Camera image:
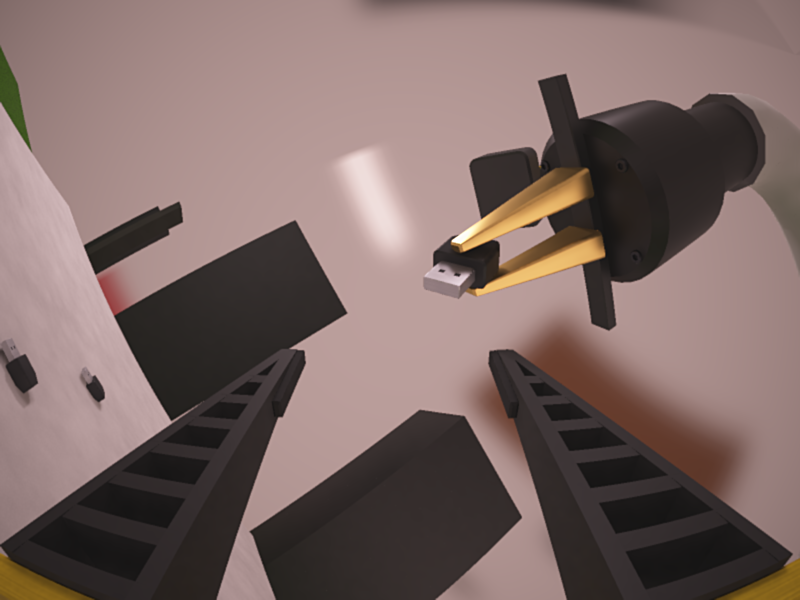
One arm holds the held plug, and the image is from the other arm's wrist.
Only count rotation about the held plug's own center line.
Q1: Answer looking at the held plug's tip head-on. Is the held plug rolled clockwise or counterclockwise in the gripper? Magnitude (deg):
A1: Clockwise, 20°
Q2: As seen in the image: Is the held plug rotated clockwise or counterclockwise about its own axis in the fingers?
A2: Clockwise
